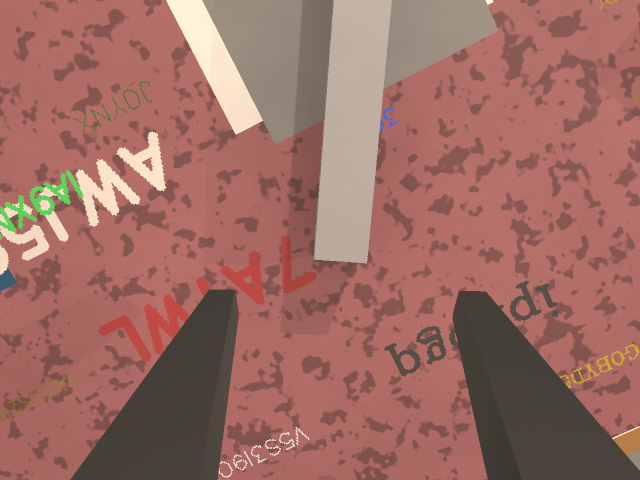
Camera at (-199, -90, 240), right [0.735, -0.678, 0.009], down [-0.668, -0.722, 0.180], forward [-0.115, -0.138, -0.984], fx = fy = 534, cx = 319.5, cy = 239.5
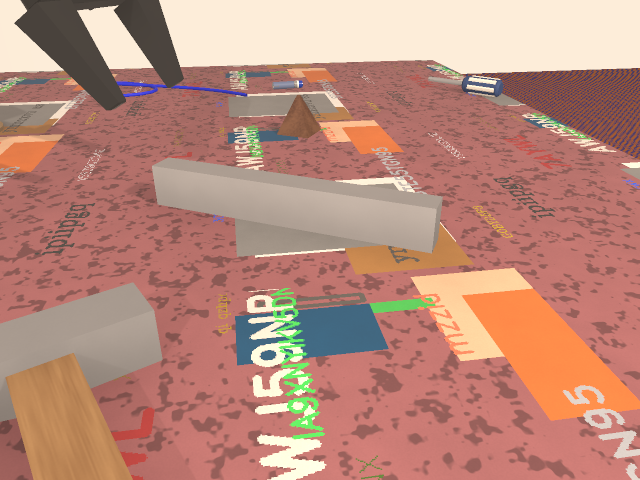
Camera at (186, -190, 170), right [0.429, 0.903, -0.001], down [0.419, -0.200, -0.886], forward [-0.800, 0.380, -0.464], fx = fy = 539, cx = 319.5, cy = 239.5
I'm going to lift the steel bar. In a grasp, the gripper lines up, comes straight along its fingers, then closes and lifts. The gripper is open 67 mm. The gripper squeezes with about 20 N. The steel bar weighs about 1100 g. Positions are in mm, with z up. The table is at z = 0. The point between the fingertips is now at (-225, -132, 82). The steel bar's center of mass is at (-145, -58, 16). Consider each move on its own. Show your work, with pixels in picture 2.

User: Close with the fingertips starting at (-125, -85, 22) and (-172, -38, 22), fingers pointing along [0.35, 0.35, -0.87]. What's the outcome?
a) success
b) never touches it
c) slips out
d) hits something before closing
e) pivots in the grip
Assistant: Open fingertips: (261, 209) and (299, 175)
Their height above the table: 22 mm
Way in: clear.
The fingers overlap it by 14 mm from their tips.
Width at the pads: 21 mm
Once gripped, the pads press on it head-on.
Weight: about 1100 g
Center of mass: (287, 200)
The pads can hold that.
Answer: a

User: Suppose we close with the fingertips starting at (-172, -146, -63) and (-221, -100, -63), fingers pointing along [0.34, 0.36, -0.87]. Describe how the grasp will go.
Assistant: Open fingertips: (171, 302) and (213, 261)
Their height above the table: -63 mm
Way in: a finger hits the table at (160, 187).
Answer: A finger hits the table on the way in.

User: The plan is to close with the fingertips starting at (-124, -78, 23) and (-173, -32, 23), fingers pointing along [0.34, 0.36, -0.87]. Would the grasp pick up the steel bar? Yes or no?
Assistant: Open fingertips: (272, 207) and (305, 173)
Their height above the table: 23 mm
Way in: clear.
The fingers overlap it by 14 mm from their tips.
Width at the pads: 22 mm
Once gripped, the pads press on it head-on.
Weight: about 1100 g
Center of mass: (287, 200)
The pads can hold that.
Answer: Yes

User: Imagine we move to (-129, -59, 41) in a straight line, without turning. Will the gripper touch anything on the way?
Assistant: Path of the gripper's tip: (149, 94) to (295, 175)
Height above the table: 82 mm to 41 mm
Nothing is in the way.
Answer: No

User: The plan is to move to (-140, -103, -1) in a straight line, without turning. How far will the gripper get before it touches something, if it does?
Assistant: Path of the gripper's tip: (149, 94) to (232, 236)
Height above the table: 82 mm to -1 mm
After 78 mm, a finger hits the steel bar at (211, 163).
Answer: About 78 mm
